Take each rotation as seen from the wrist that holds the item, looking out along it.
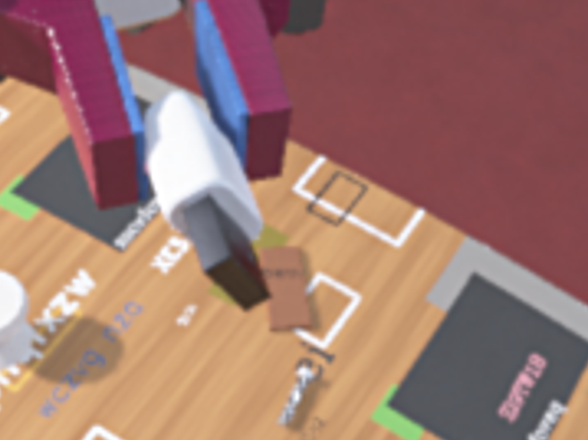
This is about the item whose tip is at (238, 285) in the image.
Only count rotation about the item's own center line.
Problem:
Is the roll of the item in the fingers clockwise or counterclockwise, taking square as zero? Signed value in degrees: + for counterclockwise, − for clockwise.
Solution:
-30
